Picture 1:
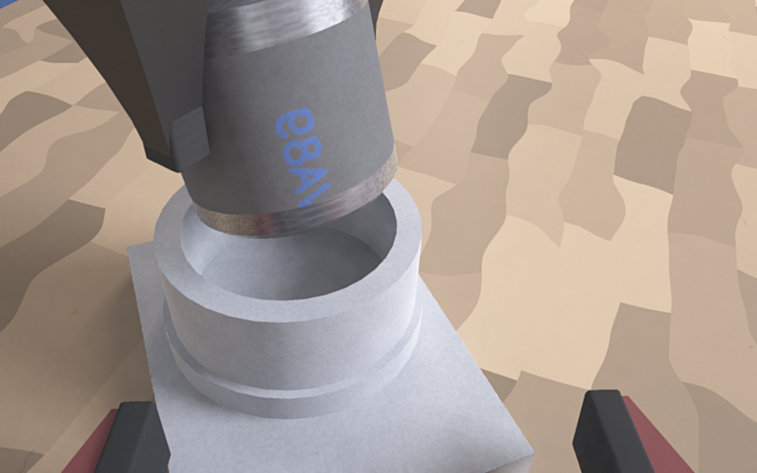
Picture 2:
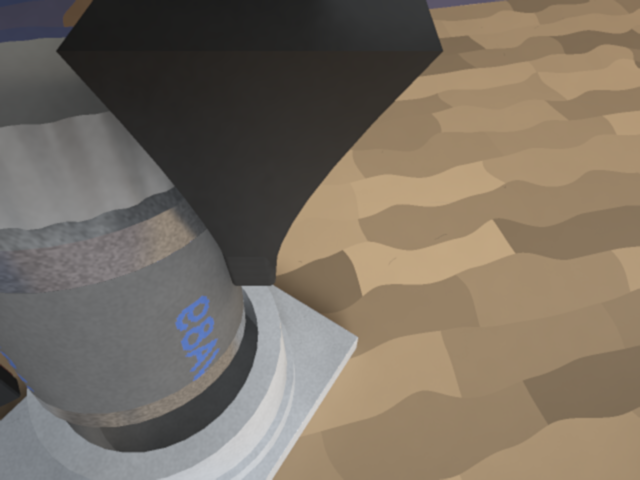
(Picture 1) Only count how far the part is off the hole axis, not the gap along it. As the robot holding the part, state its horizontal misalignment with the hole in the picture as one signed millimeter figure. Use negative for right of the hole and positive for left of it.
-2 mm
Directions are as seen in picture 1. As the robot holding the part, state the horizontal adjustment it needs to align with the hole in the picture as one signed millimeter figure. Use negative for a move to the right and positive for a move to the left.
+2 mm
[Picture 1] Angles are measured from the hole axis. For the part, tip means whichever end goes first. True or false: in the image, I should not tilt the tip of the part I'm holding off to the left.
False
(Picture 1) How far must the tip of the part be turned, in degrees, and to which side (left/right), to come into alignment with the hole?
11 degrees, left
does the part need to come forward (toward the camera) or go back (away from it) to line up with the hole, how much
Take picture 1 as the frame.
back, 1 mm
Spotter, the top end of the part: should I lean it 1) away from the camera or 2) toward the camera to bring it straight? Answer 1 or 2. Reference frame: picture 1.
2
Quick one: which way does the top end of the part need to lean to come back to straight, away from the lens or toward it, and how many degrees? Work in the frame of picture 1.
Toward the lens, 11°
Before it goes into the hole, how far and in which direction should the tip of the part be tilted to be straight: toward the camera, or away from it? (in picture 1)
11° away from the camera
